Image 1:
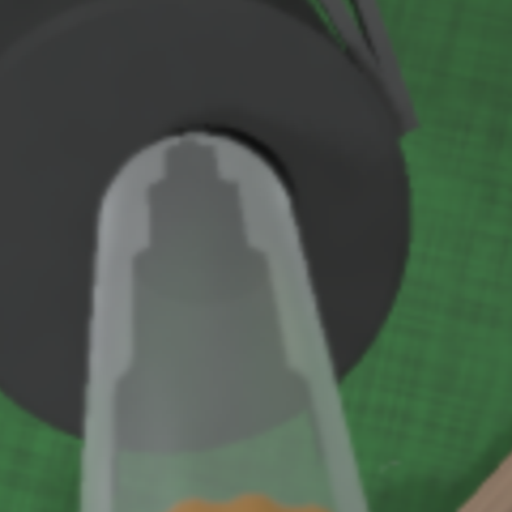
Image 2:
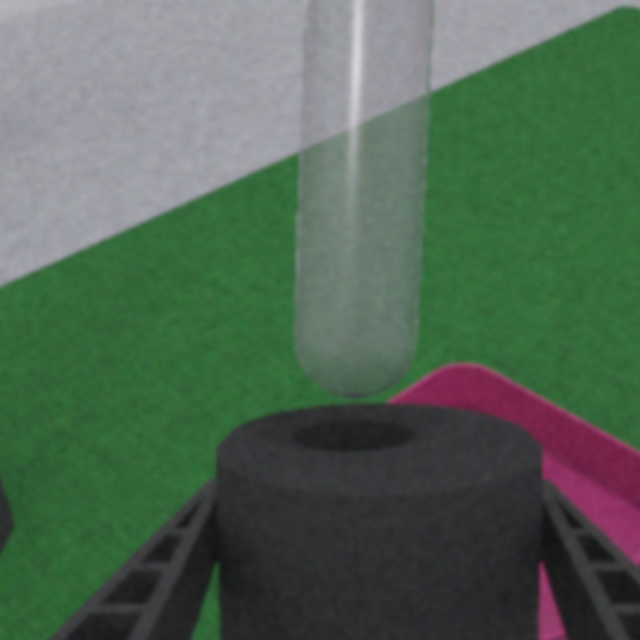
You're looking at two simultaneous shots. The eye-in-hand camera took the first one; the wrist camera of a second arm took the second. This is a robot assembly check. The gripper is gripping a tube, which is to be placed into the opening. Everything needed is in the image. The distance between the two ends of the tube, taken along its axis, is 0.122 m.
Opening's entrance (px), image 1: [205, 216]
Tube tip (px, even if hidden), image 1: [193, 205]
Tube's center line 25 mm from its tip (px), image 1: [199, 270]
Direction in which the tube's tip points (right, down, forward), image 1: [-0.01, -0.29, 0.96]
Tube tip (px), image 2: [353, 395]
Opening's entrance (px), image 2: [354, 434]
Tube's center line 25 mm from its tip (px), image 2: [358, 259]
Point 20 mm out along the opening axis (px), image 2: [354, 330]
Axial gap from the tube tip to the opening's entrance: 9 mm
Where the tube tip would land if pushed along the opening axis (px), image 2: [353, 441]
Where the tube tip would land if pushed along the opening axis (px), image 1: [188, 185]
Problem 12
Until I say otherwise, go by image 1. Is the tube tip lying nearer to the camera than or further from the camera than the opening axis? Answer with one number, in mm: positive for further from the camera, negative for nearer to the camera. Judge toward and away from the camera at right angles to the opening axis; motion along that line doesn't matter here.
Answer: -4
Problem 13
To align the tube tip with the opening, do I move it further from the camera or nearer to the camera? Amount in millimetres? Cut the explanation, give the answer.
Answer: Further, 4 mm
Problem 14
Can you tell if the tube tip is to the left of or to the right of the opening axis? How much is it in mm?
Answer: Left, 1 mm
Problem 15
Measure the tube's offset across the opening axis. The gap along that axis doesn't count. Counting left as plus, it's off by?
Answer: 1 mm
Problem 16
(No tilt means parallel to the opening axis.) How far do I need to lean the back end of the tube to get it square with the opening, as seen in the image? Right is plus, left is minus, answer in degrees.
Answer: 3°
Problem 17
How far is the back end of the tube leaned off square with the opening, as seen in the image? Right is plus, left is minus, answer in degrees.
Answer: -3°
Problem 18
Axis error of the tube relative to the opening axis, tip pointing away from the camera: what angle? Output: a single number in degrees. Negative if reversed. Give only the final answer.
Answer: 1
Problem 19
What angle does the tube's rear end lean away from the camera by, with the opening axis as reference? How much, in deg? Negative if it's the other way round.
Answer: -1
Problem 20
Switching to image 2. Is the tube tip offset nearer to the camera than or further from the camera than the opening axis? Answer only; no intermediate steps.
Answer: Nearer
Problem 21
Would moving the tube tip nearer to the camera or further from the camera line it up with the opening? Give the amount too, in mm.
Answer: Further, 5 mm
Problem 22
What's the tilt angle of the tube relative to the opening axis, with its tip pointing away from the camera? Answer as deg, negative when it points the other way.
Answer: 2
